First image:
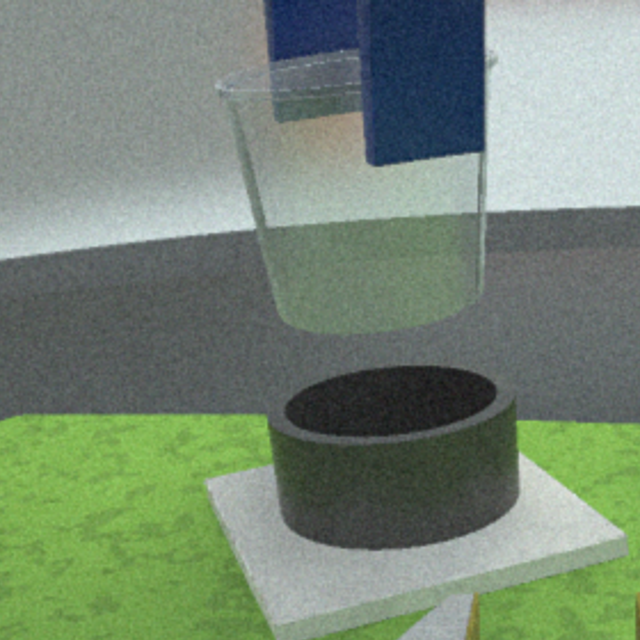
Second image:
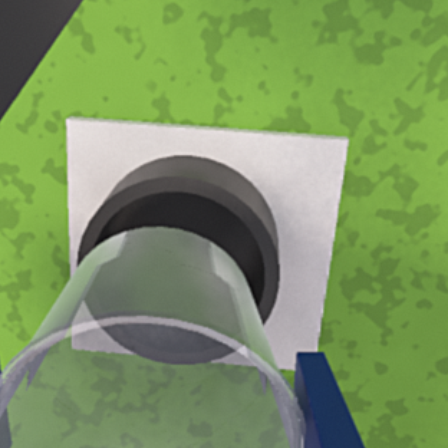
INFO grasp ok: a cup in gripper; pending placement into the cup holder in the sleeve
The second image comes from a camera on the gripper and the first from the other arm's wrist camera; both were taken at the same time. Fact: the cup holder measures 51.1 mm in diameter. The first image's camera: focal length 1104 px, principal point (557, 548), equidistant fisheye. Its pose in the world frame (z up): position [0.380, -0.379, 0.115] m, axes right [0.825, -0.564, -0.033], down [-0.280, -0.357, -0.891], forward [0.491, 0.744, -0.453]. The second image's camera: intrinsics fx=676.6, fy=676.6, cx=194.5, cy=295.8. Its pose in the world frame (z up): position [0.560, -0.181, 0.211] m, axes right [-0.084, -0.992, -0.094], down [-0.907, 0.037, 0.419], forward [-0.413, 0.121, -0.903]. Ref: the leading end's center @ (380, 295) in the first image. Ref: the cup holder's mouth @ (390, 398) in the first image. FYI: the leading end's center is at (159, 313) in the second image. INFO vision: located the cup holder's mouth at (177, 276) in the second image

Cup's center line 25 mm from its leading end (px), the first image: (368, 191)
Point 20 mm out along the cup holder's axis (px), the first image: (383, 316)
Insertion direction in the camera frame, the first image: [0.03, 0.89, 0.45]
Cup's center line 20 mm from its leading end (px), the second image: (155, 356)
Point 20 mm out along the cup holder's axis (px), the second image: (168, 306)
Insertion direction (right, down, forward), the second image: [0.09, -0.42, 0.90]
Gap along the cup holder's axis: 25 mm
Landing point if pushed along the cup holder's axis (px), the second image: (171, 275)
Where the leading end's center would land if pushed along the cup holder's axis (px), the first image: (389, 396)
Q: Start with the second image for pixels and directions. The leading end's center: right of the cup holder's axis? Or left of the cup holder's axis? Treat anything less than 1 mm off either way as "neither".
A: Left
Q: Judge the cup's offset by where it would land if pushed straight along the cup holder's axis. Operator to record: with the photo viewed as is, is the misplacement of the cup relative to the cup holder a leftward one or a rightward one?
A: Leftward
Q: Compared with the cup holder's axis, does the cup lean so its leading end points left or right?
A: Left
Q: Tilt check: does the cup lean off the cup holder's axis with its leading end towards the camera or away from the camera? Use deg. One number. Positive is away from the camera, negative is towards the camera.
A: -2
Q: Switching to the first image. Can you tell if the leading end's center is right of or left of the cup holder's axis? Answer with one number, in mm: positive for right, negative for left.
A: 0
